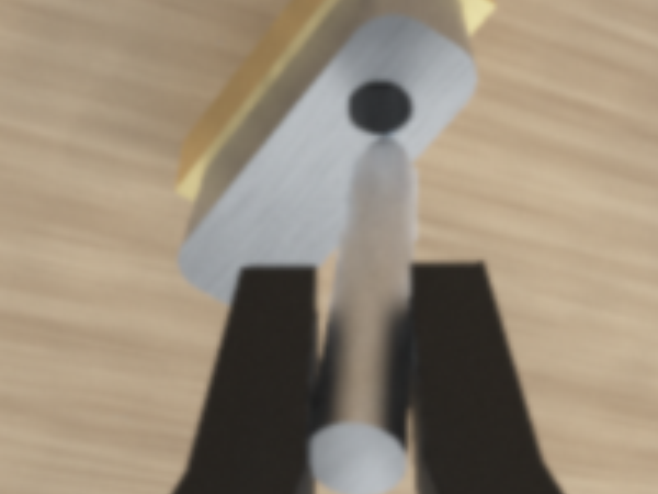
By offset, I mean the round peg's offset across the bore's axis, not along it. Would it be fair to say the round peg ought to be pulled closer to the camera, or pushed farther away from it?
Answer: pulled
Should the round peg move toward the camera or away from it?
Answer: toward
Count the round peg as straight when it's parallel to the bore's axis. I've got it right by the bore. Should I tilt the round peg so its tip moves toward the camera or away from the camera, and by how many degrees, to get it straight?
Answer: Tip toward the camera, 2°
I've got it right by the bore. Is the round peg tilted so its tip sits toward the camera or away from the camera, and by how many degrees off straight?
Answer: Tip away from the camera, 2°
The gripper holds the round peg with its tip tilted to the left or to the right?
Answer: The tip is tilted to the right.
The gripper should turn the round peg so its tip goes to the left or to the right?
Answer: So the tip goes to the left.
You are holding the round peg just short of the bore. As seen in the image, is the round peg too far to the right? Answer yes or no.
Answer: Yes
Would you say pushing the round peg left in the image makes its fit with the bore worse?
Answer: No
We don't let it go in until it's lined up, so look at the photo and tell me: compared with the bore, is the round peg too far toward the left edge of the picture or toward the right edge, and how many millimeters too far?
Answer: Toward the right edge, 1.2 mm
